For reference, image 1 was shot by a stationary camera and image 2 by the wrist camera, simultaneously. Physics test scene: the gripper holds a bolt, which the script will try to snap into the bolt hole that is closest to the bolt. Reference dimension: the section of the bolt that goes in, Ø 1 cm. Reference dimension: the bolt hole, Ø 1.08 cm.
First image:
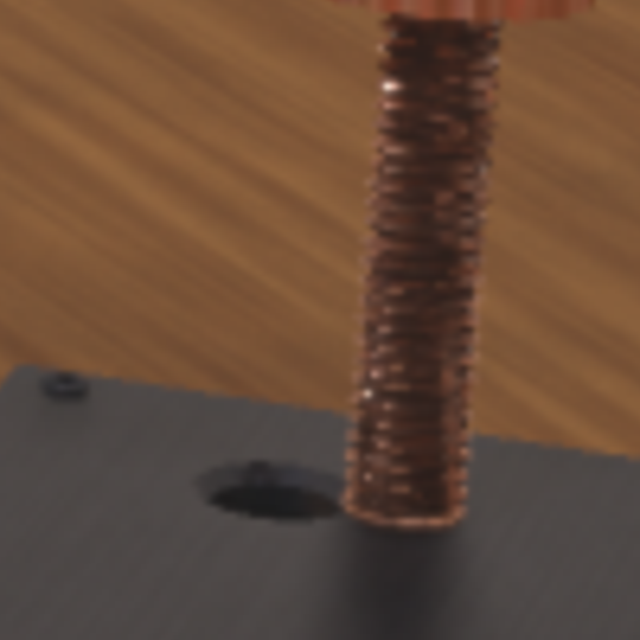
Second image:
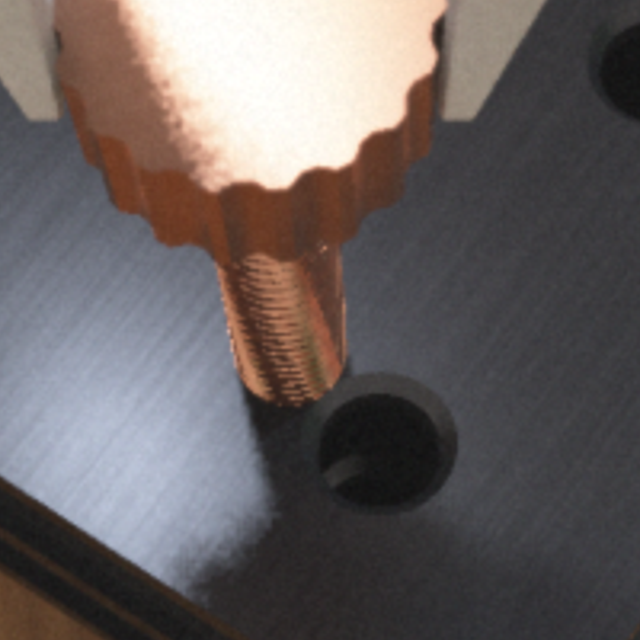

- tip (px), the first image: (403, 514)
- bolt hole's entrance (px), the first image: (276, 491)
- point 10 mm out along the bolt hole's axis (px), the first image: (286, 373)
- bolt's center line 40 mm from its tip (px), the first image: (442, 24)
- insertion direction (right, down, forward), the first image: [-0.09, 0.97, 0.22]
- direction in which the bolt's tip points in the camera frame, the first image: [-0.08, 0.99, 0.13]
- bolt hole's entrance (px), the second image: (379, 443)
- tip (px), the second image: (291, 355)
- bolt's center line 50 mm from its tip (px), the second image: (248, 30)
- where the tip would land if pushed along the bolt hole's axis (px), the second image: (291, 358)
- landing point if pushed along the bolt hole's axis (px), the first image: (402, 521)
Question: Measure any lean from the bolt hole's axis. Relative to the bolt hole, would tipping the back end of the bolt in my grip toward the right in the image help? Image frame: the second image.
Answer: Yes
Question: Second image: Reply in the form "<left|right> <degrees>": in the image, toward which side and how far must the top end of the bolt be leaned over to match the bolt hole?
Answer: right 2
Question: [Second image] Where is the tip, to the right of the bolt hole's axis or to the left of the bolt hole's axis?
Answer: left
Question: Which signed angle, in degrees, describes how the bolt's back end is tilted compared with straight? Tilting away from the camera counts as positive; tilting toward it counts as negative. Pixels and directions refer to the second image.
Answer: -5°
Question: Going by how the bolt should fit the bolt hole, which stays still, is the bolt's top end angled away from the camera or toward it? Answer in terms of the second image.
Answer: The top end is angled 5 degrees toward the camera.
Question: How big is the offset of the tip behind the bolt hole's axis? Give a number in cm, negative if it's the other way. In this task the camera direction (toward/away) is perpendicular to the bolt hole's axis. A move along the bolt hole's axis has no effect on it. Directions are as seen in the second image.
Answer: +0.82
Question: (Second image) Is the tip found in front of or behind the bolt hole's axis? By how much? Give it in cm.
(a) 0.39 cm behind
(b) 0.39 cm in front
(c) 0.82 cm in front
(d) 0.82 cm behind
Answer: d
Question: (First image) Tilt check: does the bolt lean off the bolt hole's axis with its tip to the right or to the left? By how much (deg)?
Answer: 0°
